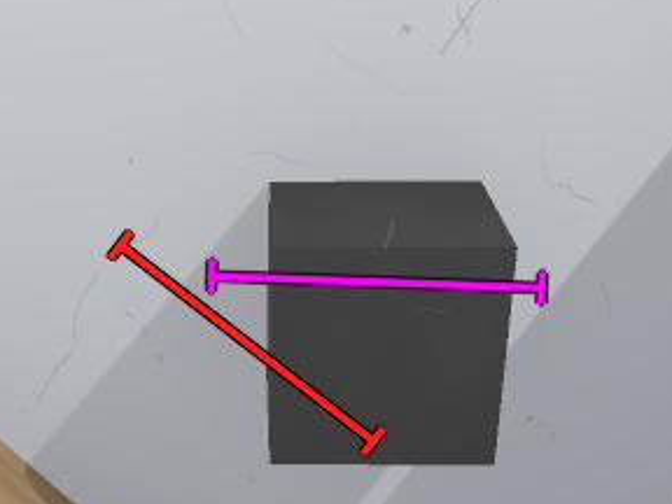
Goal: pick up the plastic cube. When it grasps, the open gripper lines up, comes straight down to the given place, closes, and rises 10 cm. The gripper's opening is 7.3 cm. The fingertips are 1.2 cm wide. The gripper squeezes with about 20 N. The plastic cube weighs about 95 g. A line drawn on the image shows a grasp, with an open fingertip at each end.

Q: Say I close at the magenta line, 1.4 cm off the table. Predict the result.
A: It's held firmly, and lifts cleanly.
